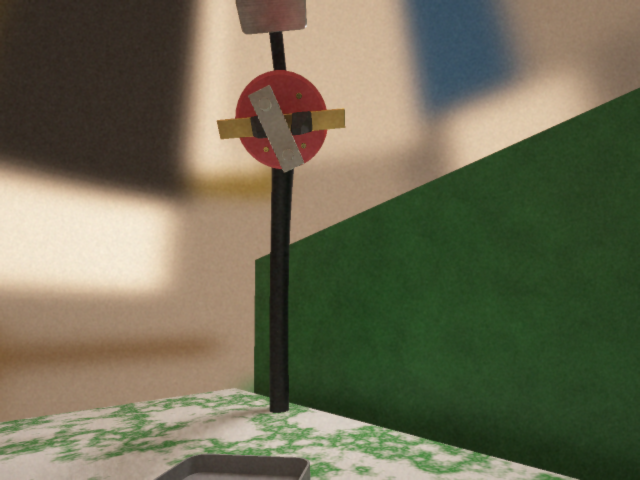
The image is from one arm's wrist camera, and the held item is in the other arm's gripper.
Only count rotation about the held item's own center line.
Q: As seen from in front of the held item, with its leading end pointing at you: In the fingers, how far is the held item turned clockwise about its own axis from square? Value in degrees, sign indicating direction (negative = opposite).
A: -19
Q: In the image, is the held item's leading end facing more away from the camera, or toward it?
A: toward
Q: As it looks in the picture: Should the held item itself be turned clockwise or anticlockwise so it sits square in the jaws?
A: clockwise
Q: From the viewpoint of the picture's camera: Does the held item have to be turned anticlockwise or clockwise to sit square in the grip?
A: clockwise
